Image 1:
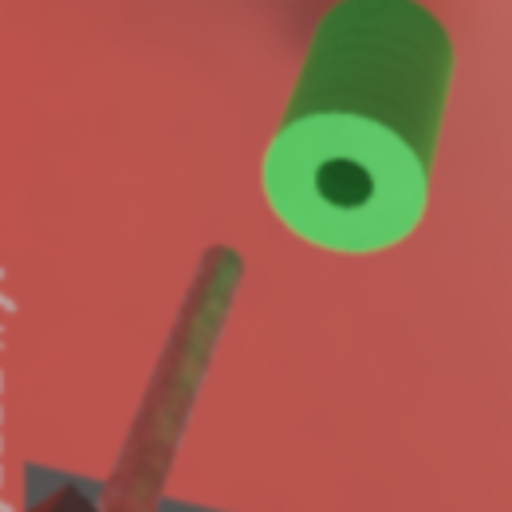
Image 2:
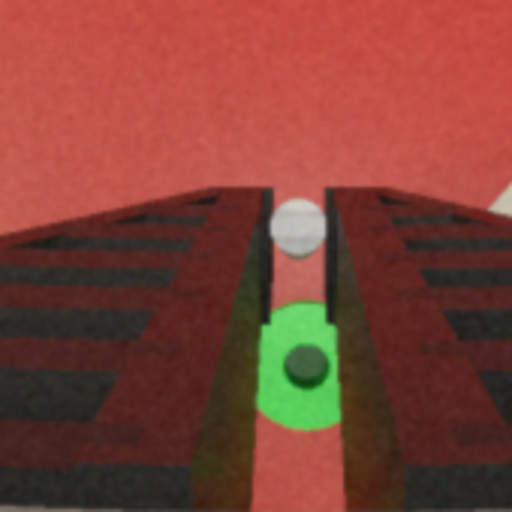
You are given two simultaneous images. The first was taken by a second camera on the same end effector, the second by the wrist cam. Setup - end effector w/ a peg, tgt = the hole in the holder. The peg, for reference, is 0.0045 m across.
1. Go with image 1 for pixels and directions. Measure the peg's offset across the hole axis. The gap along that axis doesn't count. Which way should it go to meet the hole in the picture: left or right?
Right
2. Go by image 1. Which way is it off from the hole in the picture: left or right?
Left
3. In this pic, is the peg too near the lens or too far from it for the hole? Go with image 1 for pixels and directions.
Too far
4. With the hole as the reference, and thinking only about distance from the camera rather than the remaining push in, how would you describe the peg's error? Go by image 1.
Further from the camera than the target
